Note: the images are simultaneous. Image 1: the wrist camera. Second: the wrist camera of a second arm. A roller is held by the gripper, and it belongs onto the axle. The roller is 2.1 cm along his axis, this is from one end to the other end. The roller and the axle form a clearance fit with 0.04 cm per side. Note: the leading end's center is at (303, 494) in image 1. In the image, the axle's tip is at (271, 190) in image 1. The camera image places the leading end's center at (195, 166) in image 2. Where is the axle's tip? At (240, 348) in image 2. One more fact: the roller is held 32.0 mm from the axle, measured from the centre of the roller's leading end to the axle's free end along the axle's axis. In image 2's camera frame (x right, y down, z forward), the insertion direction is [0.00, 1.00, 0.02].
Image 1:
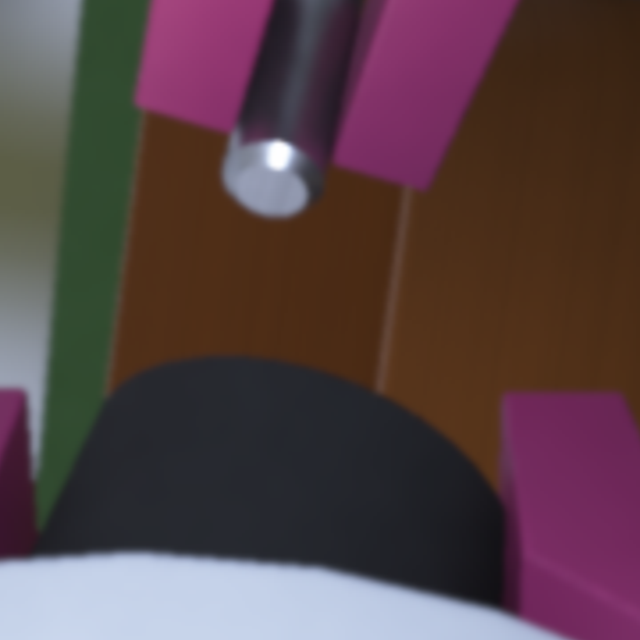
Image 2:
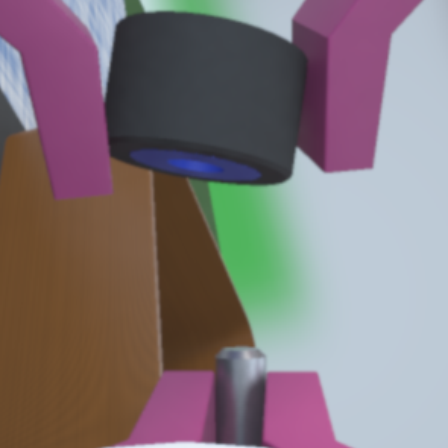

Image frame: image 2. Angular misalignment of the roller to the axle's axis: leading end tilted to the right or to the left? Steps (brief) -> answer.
Leading end at (195, 166)
20 mm back along its center line: (212, 52)
If it were straight, that would be at (195, 50)
The difference has a component of 16.8 px to the right
At about 5.8 px/mm, that's 16.8 / 5.8 = 2.9 mm
Its tail end leans asin(2.9 / 20) = 8° that way, so its leading end points to the left
Final answer: left
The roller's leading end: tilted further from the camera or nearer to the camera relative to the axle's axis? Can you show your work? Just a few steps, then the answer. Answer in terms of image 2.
If it were straight, the roller would be seen about 98° from end-on
It's seen about 99° from end-on
Its tail end leans 99 - 98 = 1° further from the camera, so its leading end points nearer to the camera
Final answer: nearer
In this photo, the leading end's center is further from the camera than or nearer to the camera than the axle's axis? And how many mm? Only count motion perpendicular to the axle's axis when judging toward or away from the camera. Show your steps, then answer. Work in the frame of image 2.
Image 2: leading end at (195, 166), axle at (240, 348)
Image 1: leading end at (303, 494), axle at (271, 190)
Let g be the gap along the axis, d the offset away from image 2's camera, and s the offset to the right in image 2
s ≈ -7.9 mm
In image 2 it looks 31.7 mm out along the axis: 1.0 g + 0.09 d = 31.7
In image 1 it looks 22.1 mm out along the axis: 0.73 g + 0.68 d + 0.01 s = 22.1
Solving: g = 31.8 mm, d = -1.6 mm
Final answer: nearer, 1.6 mm
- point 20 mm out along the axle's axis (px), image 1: (229, 365)
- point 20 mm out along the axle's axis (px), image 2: (240, 236)
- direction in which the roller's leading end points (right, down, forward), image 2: [-0.14, 0.99, -0.02]
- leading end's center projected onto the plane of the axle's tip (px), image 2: (196, 350)
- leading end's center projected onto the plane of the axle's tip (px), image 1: (361, 196)
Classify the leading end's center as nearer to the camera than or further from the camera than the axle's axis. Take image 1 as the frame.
nearer
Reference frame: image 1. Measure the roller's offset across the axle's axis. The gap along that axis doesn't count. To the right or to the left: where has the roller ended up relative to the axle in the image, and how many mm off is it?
To the right, 7.9 mm
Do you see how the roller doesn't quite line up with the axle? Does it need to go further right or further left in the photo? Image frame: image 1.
It needs to go further left.
